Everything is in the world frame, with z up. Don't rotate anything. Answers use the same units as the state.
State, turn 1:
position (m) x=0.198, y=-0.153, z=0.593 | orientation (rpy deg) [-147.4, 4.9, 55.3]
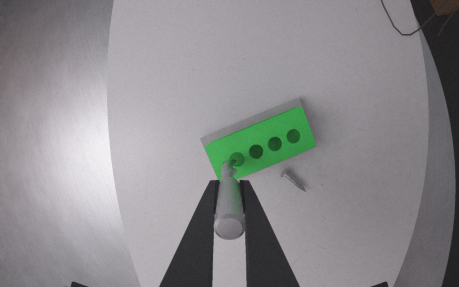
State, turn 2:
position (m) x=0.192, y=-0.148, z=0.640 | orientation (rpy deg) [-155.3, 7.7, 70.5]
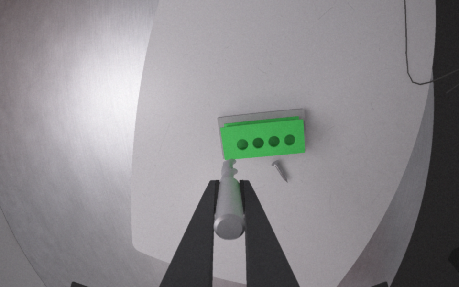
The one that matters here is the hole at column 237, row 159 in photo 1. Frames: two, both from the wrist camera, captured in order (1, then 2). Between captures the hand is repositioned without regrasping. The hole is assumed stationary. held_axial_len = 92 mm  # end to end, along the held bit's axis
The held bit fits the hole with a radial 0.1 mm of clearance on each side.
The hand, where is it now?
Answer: x=0.192, y=-0.148, z=0.640

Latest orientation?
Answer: [-155.3, 7.7, 70.5]

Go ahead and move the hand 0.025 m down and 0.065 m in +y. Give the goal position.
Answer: x=0.192, y=-0.083, z=0.615
